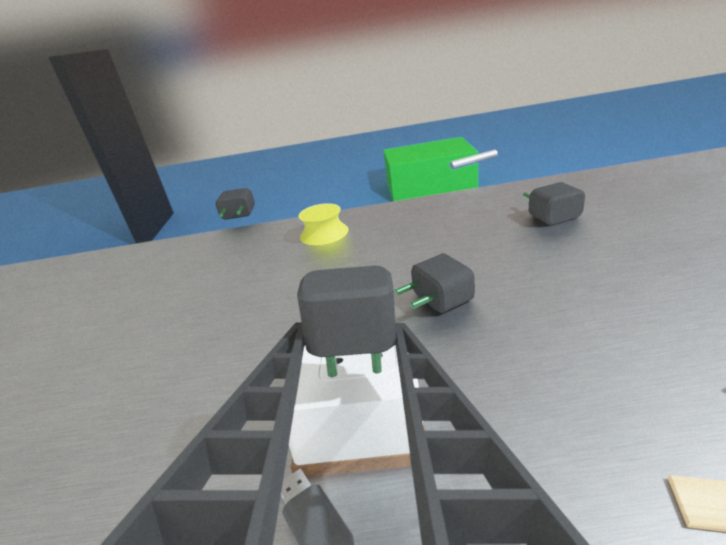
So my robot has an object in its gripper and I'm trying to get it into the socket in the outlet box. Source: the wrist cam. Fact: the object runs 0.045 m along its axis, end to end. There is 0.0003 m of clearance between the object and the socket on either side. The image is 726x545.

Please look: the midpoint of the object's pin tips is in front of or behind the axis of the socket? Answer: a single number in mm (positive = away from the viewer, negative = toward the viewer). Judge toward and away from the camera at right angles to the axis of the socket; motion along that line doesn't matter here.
-20.8
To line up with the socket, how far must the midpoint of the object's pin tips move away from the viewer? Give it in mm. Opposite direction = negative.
20.8
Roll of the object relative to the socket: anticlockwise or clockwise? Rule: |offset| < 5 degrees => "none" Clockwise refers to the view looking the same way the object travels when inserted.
none
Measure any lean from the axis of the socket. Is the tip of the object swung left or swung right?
It's swung left.
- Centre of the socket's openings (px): [357, 358]
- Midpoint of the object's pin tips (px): [354, 373]
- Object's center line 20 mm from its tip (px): [350, 333]
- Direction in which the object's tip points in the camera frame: [0.08, 0.91, 0.42]
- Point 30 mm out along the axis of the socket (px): [347, 303]
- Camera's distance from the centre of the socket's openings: 20.9 cm
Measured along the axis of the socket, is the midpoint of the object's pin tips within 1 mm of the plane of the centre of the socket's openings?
No
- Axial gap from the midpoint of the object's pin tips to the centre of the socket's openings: 7.4 mm
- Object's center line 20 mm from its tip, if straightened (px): [347, 333]
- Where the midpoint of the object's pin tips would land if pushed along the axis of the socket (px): [357, 387]
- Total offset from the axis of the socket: 20.9 mm
